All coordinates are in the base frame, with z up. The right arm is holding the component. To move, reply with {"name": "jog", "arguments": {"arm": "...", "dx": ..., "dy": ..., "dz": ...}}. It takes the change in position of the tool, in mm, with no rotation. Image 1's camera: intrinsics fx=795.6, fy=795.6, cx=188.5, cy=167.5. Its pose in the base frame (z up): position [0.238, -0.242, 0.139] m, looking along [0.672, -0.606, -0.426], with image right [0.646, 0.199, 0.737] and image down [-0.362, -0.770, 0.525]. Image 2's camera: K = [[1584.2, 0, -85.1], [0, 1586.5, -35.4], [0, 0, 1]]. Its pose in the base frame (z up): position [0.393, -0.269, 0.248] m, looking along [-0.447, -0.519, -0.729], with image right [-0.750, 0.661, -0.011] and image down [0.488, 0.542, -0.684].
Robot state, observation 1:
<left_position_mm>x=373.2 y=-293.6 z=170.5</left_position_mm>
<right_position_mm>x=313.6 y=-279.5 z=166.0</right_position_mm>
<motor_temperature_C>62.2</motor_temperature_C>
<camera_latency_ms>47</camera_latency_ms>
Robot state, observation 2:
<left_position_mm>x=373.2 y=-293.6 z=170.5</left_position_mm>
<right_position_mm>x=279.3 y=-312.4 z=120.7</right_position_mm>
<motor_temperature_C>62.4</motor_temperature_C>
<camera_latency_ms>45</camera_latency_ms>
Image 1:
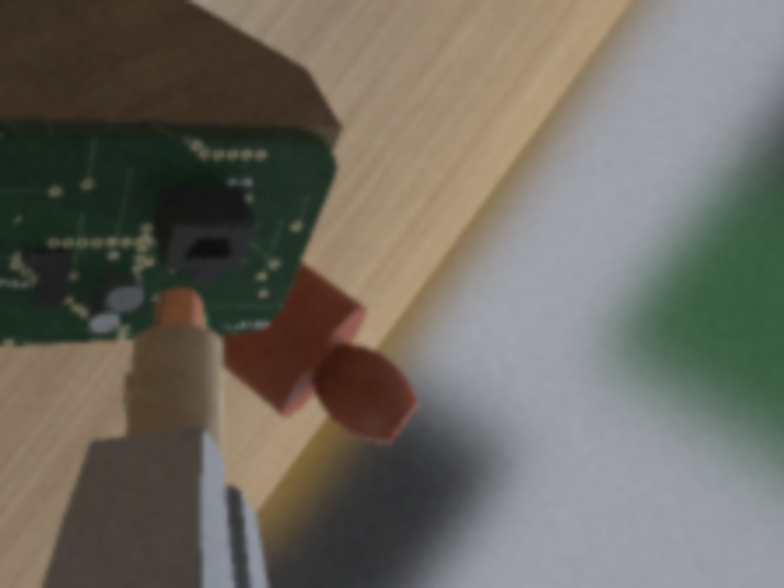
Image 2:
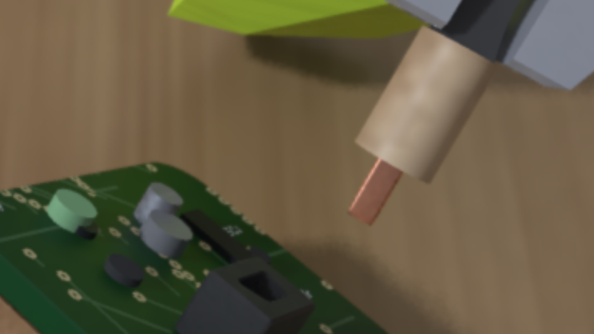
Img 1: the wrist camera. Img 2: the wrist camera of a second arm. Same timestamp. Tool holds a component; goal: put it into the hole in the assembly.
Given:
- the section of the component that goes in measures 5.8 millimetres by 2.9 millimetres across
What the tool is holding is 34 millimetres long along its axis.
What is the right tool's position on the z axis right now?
120.7
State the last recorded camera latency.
45 ms
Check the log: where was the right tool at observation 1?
x=313.6 y=-279.5 z=166.0
